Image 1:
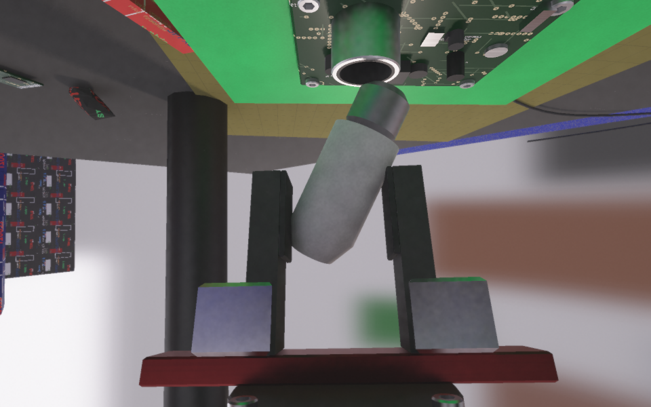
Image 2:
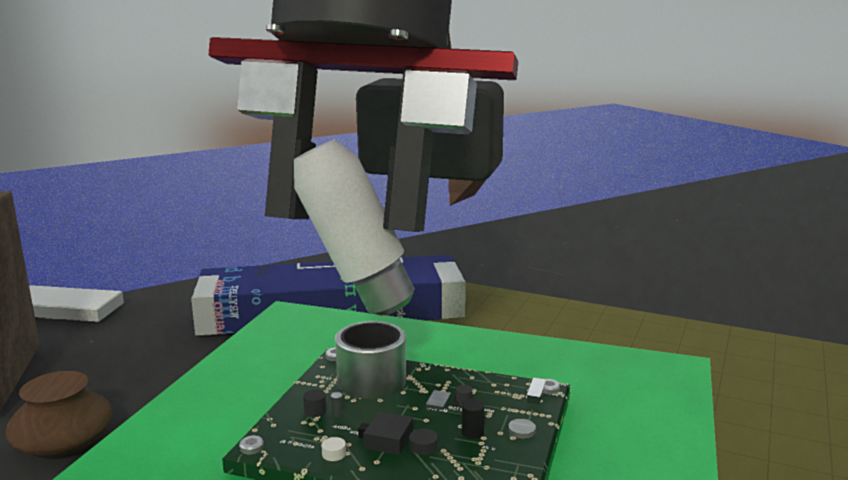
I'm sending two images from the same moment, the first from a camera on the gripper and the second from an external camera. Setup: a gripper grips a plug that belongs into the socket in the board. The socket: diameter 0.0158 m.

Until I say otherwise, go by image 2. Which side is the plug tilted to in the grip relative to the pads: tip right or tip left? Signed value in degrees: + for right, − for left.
27

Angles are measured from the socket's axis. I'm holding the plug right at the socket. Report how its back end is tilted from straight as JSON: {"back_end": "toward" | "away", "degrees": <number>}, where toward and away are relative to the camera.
{"back_end": "away", "degrees": 6}

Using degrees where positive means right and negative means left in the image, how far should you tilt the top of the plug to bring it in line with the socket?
25°

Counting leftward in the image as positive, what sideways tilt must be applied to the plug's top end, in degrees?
-25°

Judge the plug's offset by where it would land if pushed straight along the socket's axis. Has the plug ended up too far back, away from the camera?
Yes

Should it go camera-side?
Yes.
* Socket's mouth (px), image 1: (365, 73)
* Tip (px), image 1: (387, 91)
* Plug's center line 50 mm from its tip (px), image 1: (313, 249)
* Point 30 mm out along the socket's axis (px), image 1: (365, 172)
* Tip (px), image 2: (394, 306)
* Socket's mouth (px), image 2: (370, 335)
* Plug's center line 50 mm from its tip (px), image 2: (316, 153)
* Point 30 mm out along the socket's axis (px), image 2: (367, 238)
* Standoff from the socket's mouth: 8 mm
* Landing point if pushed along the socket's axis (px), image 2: (394, 329)
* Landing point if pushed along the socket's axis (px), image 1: (387, 64)
